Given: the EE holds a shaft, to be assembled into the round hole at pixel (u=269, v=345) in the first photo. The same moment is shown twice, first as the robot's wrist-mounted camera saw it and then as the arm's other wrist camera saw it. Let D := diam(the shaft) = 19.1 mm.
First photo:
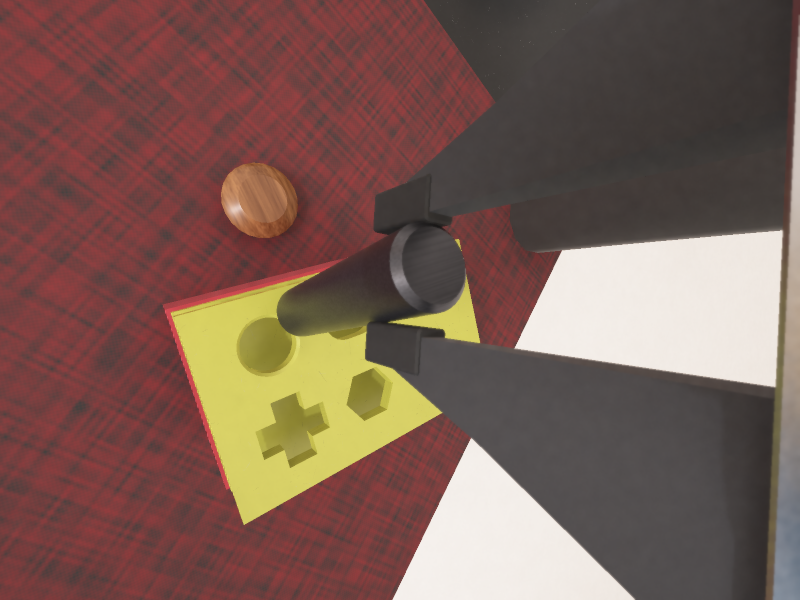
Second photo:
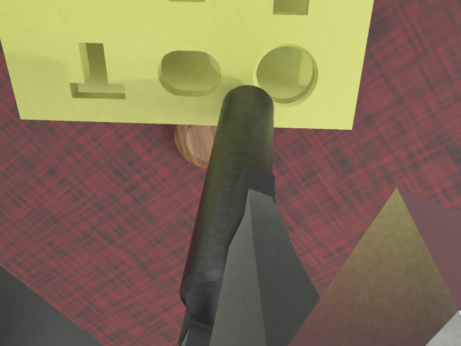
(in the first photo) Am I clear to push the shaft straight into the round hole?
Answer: No. Swing the shaft's rear end 9° toward the bottom of the picture and 3° to the far side, pivoting on its tip. Shift the shaft 16 mm toward the bottom of the picture and 5 mm to the near side. Then slide it straight in.

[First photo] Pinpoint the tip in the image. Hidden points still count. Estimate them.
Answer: [300, 311]

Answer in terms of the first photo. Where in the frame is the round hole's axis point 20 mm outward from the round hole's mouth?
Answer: [284, 352]

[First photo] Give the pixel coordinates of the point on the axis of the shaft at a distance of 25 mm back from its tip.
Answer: [324, 303]

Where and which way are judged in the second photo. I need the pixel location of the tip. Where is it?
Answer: [248, 106]

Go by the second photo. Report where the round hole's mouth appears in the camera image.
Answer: [285, 76]

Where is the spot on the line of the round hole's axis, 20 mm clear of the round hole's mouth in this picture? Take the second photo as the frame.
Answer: [289, 94]

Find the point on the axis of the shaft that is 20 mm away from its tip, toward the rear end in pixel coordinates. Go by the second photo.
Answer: [244, 136]

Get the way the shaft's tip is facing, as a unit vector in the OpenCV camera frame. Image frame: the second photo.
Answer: [0.10, -0.61, 0.78]

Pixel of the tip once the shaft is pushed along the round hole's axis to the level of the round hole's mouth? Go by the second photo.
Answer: [248, 100]

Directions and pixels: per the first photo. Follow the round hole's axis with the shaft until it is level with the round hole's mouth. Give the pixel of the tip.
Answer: [295, 311]

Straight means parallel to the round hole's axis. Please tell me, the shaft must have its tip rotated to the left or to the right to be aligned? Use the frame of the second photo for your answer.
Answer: To the left.

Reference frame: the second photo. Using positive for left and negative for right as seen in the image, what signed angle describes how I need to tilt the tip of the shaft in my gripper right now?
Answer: 4°
